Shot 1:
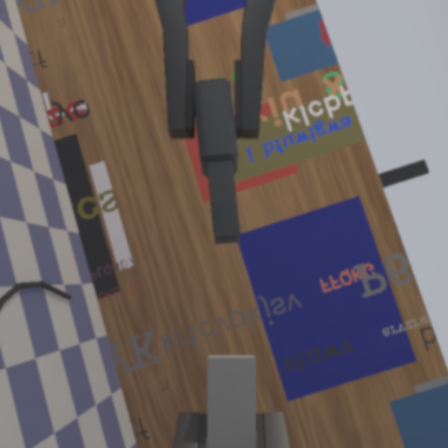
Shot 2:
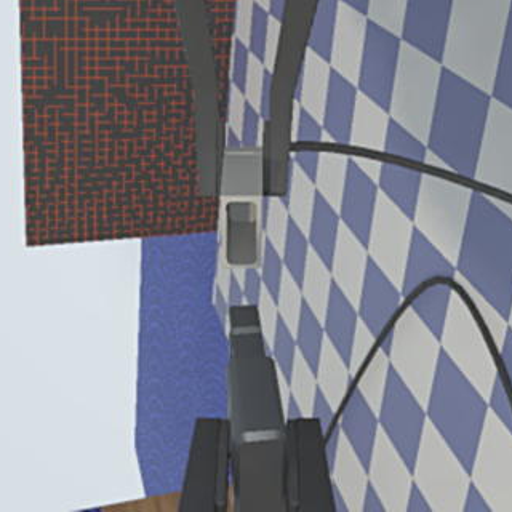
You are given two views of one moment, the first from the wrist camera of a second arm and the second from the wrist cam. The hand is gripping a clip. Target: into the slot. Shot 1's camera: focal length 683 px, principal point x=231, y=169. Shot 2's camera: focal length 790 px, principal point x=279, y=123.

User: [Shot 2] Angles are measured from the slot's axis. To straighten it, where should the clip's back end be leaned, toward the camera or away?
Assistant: It should be leaned away from the camera.
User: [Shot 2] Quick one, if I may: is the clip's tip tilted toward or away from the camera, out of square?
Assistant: Away
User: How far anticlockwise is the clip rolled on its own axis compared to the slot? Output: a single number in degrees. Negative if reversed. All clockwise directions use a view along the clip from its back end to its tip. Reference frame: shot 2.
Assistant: 0
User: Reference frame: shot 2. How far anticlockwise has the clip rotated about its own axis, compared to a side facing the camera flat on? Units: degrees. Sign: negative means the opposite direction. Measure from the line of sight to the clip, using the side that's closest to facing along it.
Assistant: -5
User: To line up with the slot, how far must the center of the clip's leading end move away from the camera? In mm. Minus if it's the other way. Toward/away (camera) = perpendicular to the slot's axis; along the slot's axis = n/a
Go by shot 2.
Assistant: -5.9
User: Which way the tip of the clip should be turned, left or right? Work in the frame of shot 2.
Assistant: It should be turned to the right.
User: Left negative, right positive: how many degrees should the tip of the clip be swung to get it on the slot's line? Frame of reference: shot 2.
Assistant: 6°
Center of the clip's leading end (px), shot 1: x=227, y=239
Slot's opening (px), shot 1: x=231, y=356
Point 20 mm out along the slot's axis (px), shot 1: x=231, y=268
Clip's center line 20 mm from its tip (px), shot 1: x=219, y=161
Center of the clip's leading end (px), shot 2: x=243, y=335
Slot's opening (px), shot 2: x=241, y=233
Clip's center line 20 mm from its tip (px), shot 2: x=251, y=404
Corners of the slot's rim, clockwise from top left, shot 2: x=225, y=201, x=256, y=201, x=256, y=264, x=226, y=264
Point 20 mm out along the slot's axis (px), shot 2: x=239, y=289
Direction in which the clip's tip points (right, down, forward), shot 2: [-0.12, -0.43, 0.89]
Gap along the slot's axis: 28.1 mm
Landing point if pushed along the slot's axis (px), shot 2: x=245, y=253
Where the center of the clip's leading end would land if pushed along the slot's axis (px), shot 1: x=227, y=357
